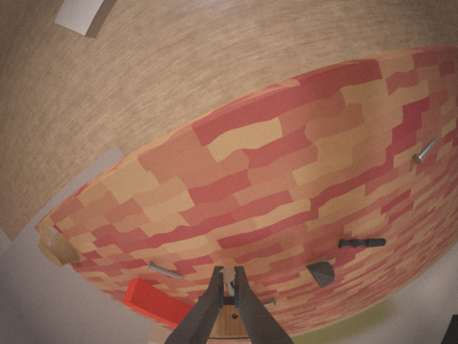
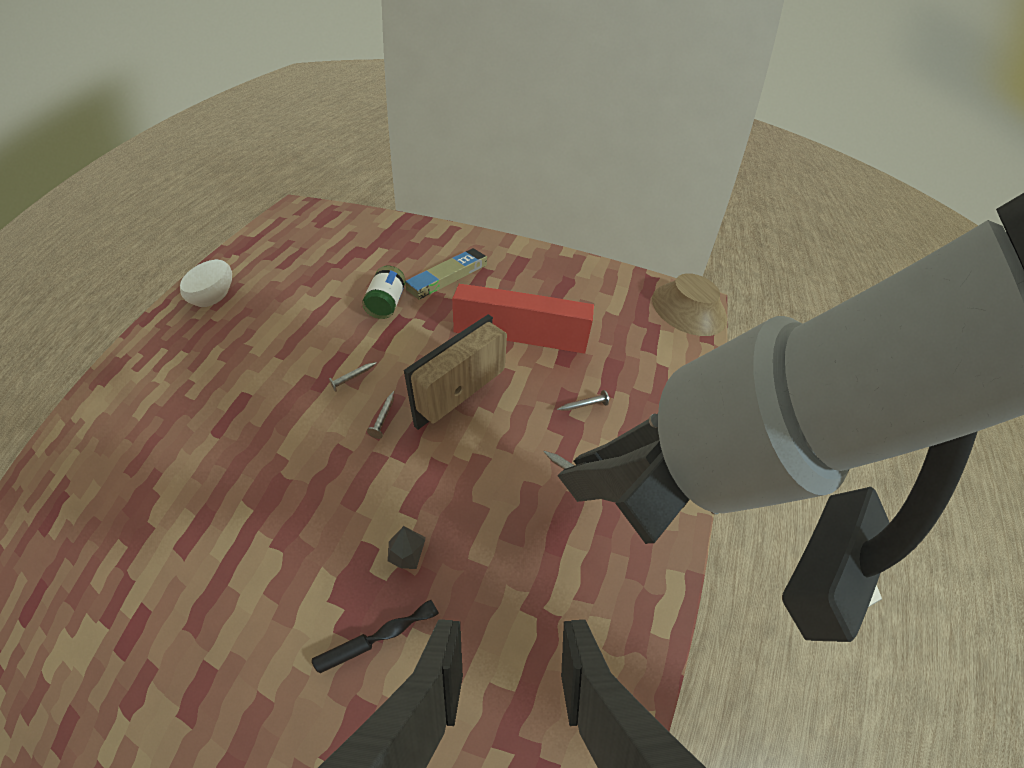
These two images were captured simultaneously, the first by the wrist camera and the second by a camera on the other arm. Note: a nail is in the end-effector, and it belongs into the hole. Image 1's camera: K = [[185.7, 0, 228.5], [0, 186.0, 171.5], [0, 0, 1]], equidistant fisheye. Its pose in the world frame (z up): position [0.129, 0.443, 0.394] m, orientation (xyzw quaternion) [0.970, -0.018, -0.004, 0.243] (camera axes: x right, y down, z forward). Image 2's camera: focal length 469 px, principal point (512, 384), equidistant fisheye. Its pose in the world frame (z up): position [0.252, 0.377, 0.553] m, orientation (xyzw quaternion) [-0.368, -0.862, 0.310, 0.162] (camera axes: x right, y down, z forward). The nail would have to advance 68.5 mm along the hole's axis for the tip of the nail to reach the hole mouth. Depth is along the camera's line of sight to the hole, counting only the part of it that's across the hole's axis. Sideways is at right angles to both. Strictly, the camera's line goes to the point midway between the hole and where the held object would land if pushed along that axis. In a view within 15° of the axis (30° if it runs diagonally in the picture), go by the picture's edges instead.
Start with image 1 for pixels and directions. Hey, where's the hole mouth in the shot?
(235, 315)

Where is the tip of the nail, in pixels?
(233, 296)

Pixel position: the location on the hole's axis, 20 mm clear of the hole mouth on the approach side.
(234, 310)

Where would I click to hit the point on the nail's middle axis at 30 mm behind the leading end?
(228, 280)

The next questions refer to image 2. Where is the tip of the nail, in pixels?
(543, 451)

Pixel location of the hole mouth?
(458, 390)

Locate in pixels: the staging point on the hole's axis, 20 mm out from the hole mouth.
(481, 408)

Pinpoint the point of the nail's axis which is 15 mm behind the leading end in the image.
(565, 465)

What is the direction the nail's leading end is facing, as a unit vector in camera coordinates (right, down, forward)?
[-0.79, -0.47, 0.40]

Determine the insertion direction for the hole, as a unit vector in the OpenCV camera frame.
[-0.73, -0.54, 0.41]

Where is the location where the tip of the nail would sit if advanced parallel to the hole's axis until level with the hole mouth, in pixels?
(459, 385)

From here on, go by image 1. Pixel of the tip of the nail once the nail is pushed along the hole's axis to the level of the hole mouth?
(234, 319)

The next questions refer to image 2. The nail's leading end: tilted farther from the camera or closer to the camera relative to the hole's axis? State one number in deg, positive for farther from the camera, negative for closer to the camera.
-1

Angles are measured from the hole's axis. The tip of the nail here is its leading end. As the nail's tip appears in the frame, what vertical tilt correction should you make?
Tip tilted up

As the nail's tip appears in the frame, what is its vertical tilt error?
Tip tilted down

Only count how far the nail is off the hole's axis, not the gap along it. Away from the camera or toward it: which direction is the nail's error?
Toward the camera.
